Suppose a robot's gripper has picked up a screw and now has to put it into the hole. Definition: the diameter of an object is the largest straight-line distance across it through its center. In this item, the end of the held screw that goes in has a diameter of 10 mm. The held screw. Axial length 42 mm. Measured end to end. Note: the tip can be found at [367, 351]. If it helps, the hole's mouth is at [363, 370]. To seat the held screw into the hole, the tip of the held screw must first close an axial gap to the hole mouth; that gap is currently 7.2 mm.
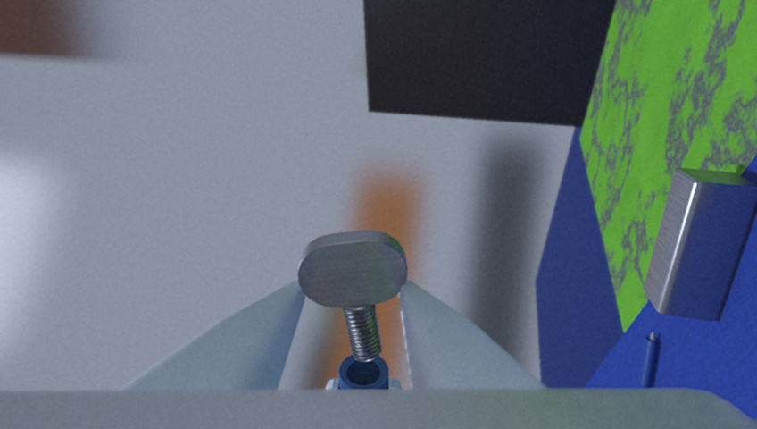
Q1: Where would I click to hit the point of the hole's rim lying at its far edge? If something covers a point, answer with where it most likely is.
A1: [363, 357]
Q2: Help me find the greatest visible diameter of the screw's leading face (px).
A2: 30
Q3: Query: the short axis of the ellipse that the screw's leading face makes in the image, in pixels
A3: 21
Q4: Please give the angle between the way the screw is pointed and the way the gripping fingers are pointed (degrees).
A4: 74
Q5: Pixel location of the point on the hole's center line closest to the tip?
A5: [363, 353]
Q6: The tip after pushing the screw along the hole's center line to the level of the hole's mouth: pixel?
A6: [367, 367]
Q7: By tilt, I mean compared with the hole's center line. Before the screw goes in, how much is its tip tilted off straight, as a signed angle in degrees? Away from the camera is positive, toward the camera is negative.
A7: -2°
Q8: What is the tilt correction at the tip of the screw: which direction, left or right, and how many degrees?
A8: Left, 8°
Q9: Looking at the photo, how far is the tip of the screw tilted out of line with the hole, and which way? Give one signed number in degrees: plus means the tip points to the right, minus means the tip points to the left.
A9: 8°
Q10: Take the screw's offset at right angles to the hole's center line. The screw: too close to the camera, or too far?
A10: Too far
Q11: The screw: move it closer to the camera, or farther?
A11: Closer
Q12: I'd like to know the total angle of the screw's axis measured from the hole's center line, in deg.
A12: 8
